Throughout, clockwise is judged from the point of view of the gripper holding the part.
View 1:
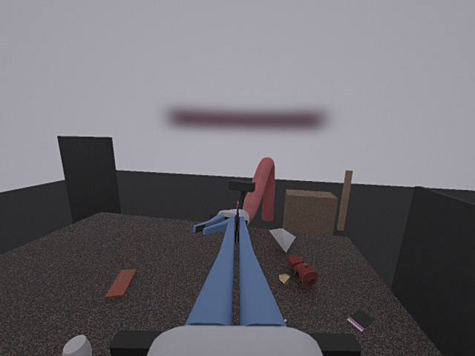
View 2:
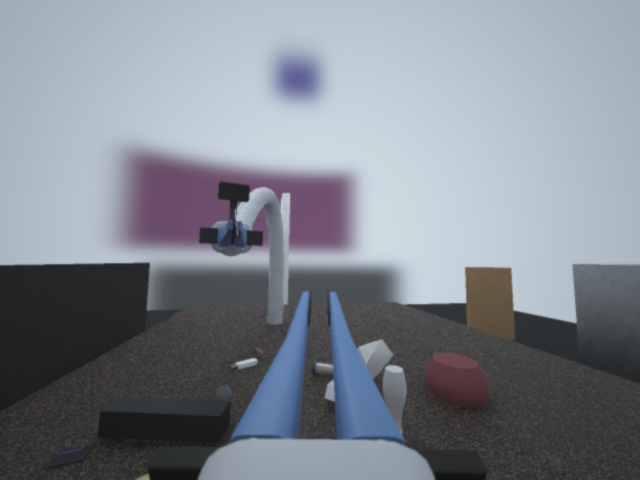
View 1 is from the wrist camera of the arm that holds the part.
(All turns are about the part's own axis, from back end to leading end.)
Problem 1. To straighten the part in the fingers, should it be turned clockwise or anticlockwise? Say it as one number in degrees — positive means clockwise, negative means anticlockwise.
-6.6
